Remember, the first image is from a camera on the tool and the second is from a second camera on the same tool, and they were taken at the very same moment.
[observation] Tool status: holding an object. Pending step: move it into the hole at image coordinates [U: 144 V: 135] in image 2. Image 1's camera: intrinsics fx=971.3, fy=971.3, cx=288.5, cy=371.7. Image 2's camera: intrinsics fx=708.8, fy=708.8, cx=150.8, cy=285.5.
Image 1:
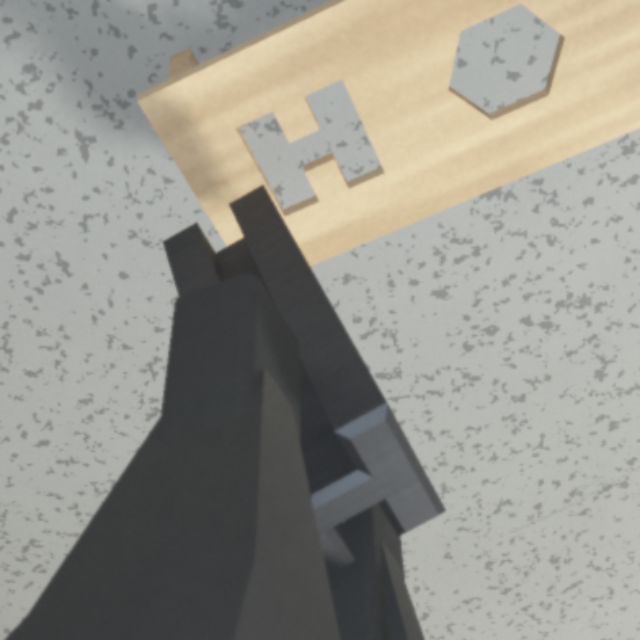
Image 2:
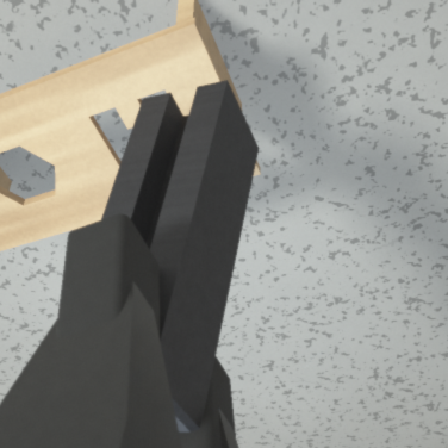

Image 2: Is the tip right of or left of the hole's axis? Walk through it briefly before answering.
Tip at (202, 119), hole at (144, 135)
Gap along the axis ≈ 7.9 mm
Pushed straight in, it lands at (203, 90)
Its miss has a component of 55.6 px right
Scale that way ≈ 6.03 px/mm
Offset = 55.6 / 6.03 = 9.2 mm
=> right
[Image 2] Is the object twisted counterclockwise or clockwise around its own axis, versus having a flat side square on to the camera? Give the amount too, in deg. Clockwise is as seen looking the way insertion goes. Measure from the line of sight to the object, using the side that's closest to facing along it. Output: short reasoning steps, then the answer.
Across its tip, its midline runs from (167, 126) to (239, 112)
Square to the camera, that would run from (164, 109) to (241, 130)
So it's rolled about 34° counterclockwise
=> counterclockwise, 34 degrees
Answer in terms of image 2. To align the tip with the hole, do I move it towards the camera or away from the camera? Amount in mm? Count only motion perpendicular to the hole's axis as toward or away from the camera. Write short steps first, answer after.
Image 2: tip at (202, 119), hole at (144, 135)
Image 1: tip at (238, 254), hole at (311, 151)
Let g be the gap along the axis, d the offset away from image 2's camera, and s the offset to the right in image 2
s ≈ 9.2 mm
In image 2 it looks -3.5 mm out along the axis: 0.61 g + 0.79 d - 0.05 s = -3.5
In image 1 it looks 10.5 mm out along the axis: 0.49 g - 0.85 d - 0.19 s = 10.5
Solving: g = 7.8 mm, d = -9.9 mm
=> away, 9.9 mm
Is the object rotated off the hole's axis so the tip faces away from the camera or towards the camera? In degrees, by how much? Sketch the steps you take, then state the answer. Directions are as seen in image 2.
Tip at (202, 119)
20 mm back along its center line: (174, 221)
If it were straight, that would be at (199, 209)
The difference has a component of 17.0 px away from the camera
At about 5.36 px/mm, that's 17.0 / 5.36 = 3.2 mm
Its rear end leans asin(3.2 / 20) = 9° that way, so its tip points towards the camera
=> towards, 9 degrees
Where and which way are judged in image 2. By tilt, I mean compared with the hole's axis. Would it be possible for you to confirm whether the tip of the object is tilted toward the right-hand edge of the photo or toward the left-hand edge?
It is tilted toward the right-hand edge.
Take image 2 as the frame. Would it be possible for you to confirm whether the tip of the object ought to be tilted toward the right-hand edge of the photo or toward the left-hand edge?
It ought to be tilted toward the left-hand edge.
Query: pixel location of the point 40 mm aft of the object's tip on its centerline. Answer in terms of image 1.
(321, 445)
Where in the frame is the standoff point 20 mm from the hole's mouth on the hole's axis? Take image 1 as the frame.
(328, 242)
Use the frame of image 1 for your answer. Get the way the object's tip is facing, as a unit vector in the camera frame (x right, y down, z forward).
[-0.23, -0.53, 0.82]
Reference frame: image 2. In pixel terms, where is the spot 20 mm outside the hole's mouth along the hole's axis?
(134, 216)
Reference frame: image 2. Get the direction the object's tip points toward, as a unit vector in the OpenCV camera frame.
[0.23, -0.82, 0.52]
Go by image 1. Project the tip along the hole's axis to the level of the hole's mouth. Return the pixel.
(236, 219)
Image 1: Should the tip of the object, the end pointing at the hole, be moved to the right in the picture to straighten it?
Yes
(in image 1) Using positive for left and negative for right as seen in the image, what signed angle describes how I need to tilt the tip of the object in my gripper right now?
-10°
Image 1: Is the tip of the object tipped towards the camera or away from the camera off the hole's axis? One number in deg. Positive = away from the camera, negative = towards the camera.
8
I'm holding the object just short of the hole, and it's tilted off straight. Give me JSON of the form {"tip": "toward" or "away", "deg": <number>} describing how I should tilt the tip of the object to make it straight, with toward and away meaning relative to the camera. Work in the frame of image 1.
{"tip": "toward", "deg": 8}
